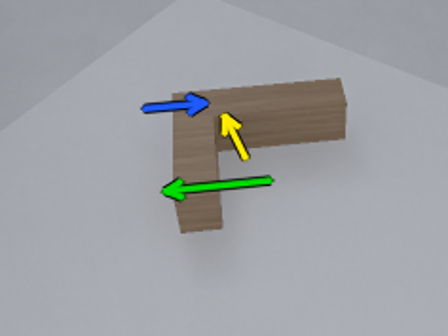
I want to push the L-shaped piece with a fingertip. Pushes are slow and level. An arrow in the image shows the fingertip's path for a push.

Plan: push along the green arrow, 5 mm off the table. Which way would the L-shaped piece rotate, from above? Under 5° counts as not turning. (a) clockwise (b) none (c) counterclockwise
a
